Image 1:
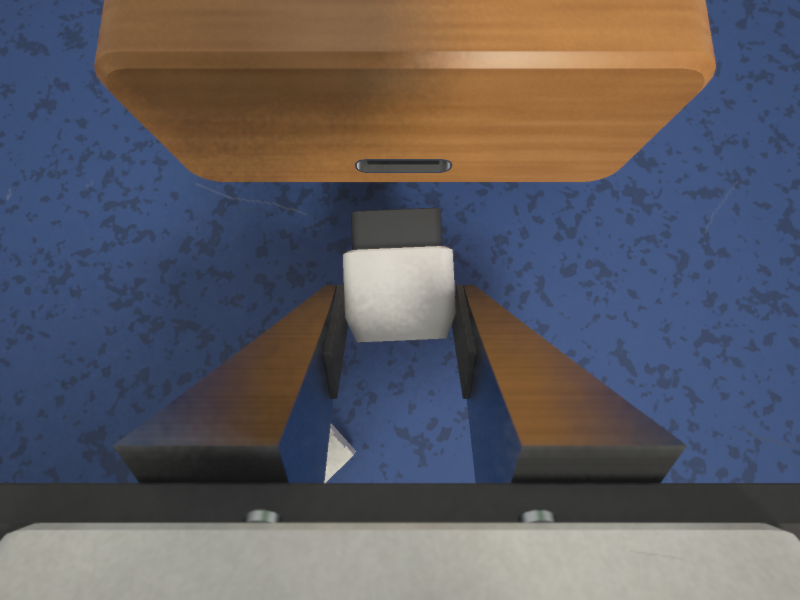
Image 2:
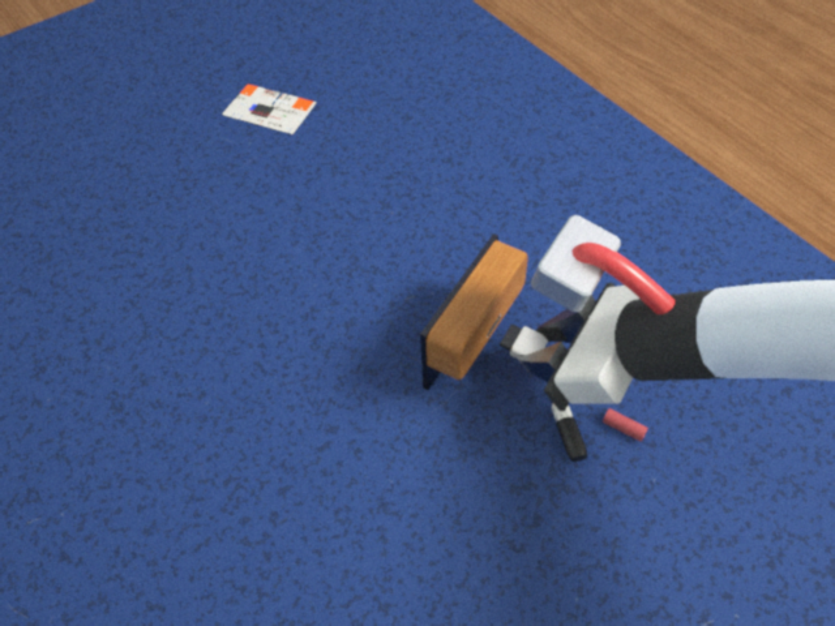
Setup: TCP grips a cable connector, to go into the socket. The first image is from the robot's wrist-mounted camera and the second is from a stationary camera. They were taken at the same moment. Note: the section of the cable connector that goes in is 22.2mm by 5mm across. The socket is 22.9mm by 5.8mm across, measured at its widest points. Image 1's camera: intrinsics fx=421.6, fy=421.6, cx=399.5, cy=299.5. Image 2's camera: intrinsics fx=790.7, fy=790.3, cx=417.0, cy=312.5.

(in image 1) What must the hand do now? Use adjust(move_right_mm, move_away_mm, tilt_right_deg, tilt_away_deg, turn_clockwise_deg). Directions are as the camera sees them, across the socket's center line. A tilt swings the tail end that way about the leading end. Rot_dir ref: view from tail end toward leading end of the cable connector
adjust(1.9, -2.2, -3, -6, 0)

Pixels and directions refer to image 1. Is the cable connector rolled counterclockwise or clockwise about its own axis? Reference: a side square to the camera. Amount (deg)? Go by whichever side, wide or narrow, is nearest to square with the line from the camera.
0°
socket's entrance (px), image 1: [403, 166]
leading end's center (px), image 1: [395, 212]
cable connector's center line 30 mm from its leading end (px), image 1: [401, 333]
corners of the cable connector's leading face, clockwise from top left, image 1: [350, 210], [441, 207], [439, 213], [352, 216]
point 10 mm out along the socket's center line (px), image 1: [403, 204]
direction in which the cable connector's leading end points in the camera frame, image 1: [-0.04, -1.00, 0.08]
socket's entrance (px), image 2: [494, 325]
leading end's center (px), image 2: [505, 334]
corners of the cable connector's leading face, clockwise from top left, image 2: [511, 322], [510, 326], [498, 346], [499, 343]
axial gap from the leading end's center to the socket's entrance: 11.1 mm
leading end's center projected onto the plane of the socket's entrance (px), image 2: [492, 328]
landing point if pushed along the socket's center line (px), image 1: [395, 170]
